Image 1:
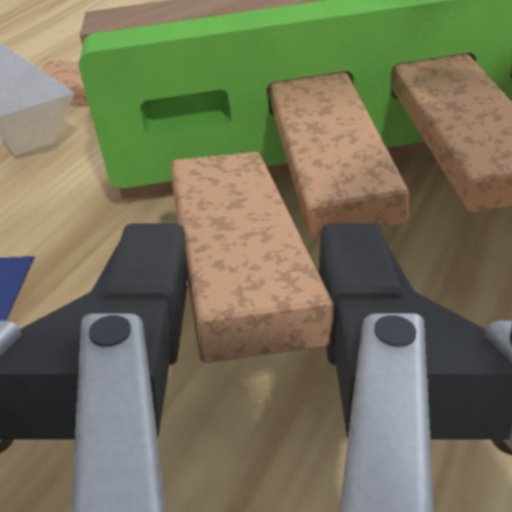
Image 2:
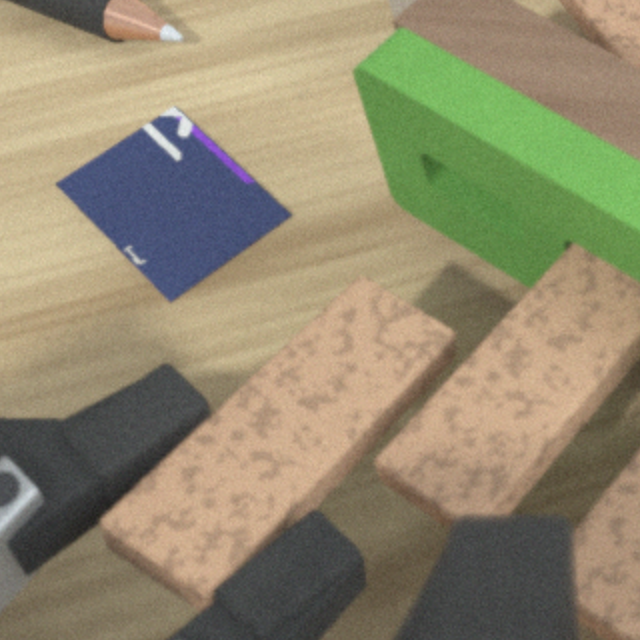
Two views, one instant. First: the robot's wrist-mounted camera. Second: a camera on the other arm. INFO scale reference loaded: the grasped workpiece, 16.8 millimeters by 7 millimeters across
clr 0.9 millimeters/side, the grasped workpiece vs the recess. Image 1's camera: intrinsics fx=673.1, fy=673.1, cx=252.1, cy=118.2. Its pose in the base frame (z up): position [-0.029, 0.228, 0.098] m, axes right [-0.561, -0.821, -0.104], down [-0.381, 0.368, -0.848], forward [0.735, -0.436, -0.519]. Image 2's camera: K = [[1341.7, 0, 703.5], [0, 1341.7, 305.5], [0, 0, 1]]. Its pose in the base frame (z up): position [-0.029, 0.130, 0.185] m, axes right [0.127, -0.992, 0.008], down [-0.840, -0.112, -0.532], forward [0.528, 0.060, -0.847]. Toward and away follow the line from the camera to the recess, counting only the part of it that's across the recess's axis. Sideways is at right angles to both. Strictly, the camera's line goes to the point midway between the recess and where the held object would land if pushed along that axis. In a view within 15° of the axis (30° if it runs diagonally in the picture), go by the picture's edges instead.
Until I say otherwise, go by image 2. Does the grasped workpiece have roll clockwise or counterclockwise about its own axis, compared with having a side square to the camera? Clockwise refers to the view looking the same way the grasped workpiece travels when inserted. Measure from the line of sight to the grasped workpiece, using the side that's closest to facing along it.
counterclockwise
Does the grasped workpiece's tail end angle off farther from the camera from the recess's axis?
no
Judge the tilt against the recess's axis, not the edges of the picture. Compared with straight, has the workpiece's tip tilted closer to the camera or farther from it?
Farther from the camera.
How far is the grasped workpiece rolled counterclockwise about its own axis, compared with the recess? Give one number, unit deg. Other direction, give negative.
-6.0
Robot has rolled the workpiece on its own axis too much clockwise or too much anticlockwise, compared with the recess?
clockwise
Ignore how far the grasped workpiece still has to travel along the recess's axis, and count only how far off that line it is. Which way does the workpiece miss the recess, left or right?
right
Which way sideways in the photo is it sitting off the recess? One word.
right
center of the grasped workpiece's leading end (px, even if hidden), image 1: [216, 172]
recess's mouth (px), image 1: [186, 113]
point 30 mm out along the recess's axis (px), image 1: [192, 199]
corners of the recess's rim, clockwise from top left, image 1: [138, 101], [227, 88], [232, 124], [146, 137]
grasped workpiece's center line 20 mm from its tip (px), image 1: [232, 223]
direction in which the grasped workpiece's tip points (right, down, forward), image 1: [-0.18, -0.34, 0.93]
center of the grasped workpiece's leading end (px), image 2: [408, 315]
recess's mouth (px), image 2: [472, 197]
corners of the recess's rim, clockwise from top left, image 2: [418, 149], [518, 209], [525, 245], [428, 186]
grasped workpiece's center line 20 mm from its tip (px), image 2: [313, 411]
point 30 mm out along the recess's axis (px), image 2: [329, 342]
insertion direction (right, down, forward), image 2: [0.57, -0.69, 0.44]
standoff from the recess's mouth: 19.8 mm
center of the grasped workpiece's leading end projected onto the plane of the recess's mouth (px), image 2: [499, 221]
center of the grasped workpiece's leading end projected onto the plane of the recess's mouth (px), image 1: [210, 118]
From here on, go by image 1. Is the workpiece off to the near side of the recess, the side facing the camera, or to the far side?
far
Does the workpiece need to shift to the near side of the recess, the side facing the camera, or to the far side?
near
